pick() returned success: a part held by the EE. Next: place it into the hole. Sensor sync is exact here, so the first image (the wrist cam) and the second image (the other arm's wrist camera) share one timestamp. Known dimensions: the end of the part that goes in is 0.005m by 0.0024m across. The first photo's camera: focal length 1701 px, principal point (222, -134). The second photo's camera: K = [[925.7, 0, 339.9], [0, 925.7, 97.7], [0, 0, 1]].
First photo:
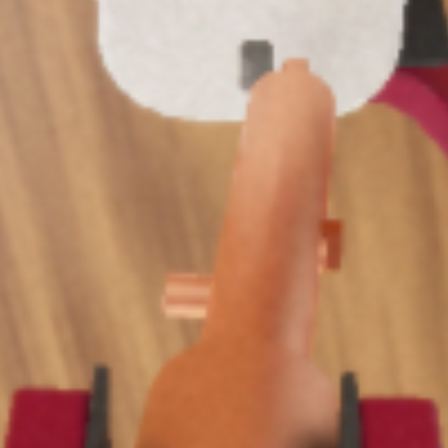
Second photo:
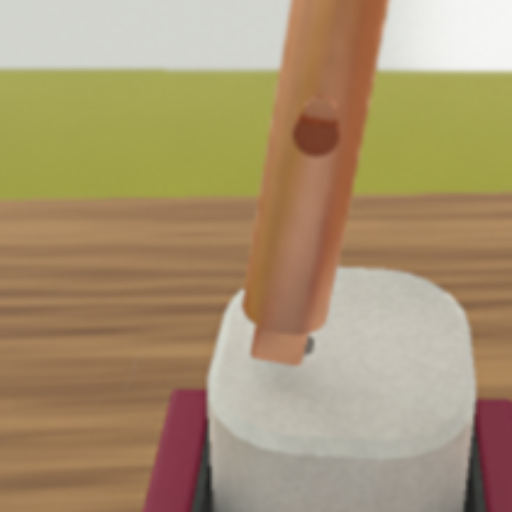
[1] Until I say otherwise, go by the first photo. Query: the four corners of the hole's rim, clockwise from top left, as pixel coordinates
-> (239, 40), (274, 40), (272, 93), (238, 92)
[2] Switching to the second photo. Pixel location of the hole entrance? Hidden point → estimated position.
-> (285, 343)
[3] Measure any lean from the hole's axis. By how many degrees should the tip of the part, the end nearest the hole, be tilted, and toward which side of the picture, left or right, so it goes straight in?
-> 9° to the right
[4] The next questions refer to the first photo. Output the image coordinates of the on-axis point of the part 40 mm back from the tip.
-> (252, 371)
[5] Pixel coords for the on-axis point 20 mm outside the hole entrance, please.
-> (256, 219)
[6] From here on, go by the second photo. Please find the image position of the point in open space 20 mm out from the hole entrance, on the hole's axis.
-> (284, 163)
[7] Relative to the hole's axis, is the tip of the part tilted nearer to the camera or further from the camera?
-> Nearer
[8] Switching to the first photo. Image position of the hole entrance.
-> (256, 66)
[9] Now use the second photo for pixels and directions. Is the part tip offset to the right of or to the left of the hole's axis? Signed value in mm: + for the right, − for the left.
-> -1
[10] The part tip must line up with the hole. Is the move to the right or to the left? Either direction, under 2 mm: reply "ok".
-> ok
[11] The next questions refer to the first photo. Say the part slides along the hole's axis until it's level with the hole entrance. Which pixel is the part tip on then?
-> (295, 71)
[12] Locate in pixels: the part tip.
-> (296, 82)
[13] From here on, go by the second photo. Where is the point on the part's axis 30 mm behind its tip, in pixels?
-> (331, 51)
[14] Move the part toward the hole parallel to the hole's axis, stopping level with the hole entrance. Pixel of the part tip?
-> (276, 368)
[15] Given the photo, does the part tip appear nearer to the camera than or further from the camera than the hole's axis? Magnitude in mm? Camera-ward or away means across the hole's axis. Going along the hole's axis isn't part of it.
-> Nearer, 3 mm
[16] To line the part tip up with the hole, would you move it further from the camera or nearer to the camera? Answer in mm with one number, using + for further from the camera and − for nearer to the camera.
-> 3
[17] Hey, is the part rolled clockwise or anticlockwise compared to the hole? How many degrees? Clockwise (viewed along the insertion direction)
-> 0°
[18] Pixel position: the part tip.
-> (276, 355)
